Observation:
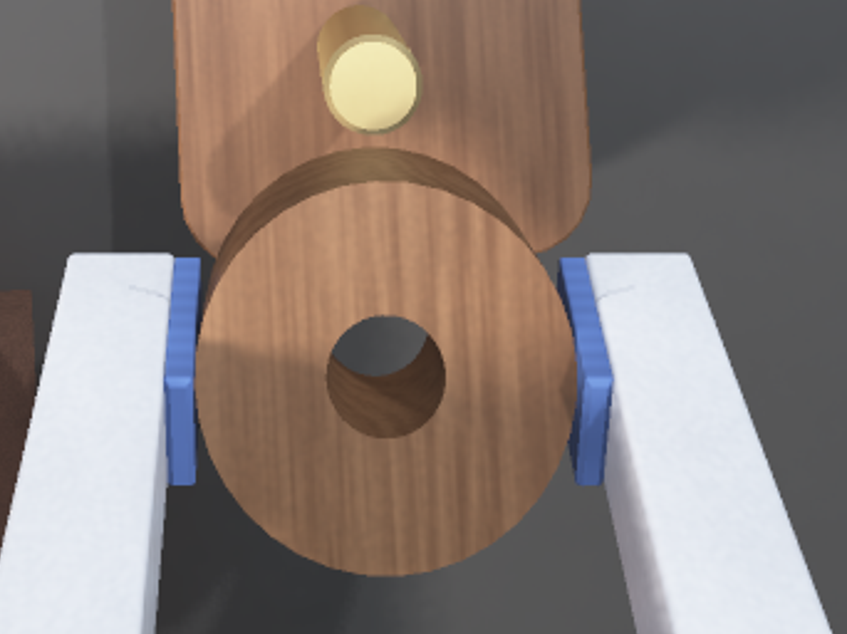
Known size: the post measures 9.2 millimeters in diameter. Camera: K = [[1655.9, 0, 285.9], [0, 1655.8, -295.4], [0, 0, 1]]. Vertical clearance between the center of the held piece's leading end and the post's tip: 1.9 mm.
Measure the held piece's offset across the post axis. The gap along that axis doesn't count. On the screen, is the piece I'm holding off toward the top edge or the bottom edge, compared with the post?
bottom
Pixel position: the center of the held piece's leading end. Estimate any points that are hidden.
(375,320)
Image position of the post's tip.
(373,85)
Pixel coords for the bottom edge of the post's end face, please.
(373,129)
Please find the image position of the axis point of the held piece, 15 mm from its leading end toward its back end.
(385,373)
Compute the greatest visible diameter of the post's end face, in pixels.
88 px
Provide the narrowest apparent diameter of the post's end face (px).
86 px
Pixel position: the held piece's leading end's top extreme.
(374,146)
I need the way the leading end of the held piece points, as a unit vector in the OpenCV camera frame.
[0.00, 0.09, 1.00]
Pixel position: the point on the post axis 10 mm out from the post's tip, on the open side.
(379,101)
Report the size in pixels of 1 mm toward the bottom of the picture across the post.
11.1
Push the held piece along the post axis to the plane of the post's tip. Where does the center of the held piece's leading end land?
(374,315)
